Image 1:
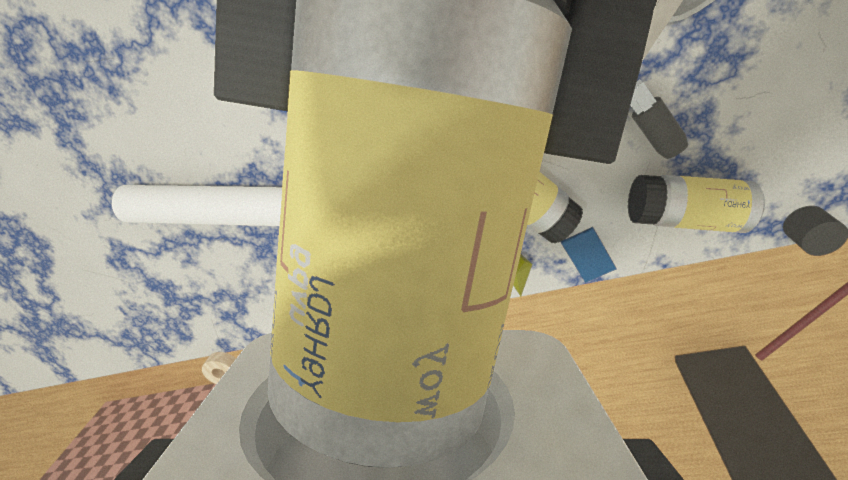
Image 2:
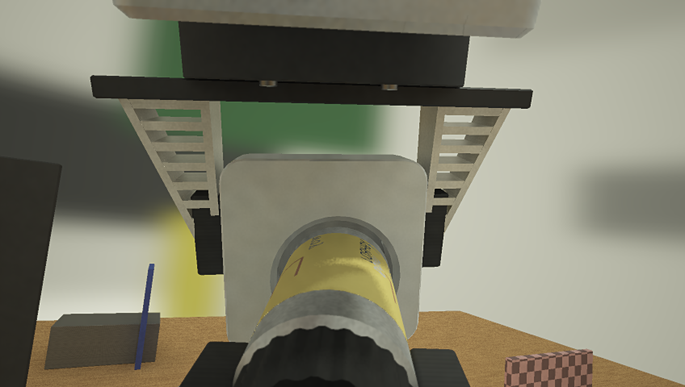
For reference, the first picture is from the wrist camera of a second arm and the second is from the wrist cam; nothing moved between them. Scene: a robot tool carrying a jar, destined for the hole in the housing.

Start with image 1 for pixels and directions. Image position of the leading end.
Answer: (377, 396)
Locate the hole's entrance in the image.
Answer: (380, 399)
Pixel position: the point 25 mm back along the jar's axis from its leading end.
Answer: (400, 244)
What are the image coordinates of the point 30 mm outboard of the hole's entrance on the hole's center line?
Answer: (375, 219)
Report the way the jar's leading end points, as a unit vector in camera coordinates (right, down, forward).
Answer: [-0.16, 0.95, 0.28]
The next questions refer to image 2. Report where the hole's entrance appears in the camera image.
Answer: (336, 279)
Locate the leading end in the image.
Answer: (338, 274)
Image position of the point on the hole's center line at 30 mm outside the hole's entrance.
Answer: (350, 331)
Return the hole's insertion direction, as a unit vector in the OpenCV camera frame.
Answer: [-0.13, -0.20, 0.97]
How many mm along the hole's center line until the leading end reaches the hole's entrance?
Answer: 2.4 mm
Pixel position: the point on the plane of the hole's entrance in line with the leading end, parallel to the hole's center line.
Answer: (337, 271)
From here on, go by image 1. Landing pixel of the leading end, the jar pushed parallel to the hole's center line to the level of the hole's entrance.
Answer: (377, 410)
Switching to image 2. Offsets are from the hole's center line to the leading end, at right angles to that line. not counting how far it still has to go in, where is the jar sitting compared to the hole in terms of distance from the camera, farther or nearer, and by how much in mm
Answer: nearer, 2.8 mm
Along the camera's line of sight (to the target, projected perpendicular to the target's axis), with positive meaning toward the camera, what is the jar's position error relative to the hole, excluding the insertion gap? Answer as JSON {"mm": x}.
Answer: {"mm": 2.8}
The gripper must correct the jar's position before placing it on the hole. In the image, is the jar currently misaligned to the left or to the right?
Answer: To the right
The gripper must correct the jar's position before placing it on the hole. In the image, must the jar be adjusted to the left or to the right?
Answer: To the left
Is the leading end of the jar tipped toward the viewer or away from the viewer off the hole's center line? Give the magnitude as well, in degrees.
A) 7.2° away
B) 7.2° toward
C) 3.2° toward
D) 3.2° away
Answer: D
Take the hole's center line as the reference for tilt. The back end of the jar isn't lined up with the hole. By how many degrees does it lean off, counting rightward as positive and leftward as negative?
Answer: -8.5°
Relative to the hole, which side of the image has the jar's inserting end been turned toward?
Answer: Right
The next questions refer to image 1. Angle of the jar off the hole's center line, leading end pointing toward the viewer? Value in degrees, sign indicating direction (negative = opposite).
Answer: -1.9
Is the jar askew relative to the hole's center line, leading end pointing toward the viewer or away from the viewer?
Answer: away
